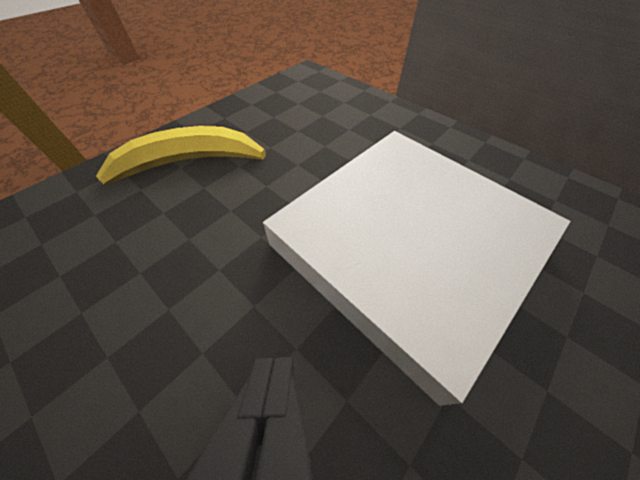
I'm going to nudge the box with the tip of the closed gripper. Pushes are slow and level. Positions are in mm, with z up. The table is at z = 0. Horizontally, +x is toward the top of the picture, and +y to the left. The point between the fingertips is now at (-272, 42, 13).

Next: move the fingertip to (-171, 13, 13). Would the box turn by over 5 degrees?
Yes
